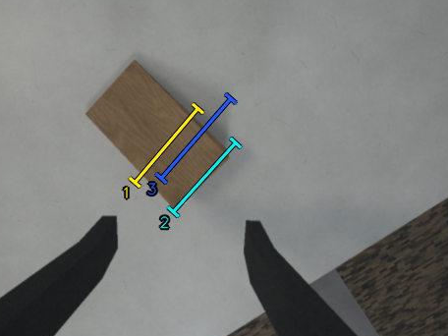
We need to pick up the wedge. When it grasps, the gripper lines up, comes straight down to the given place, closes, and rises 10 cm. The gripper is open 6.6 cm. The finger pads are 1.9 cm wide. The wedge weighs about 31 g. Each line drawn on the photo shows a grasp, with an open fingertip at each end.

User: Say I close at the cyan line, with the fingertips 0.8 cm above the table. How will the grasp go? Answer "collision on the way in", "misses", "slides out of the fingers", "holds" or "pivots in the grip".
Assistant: holds
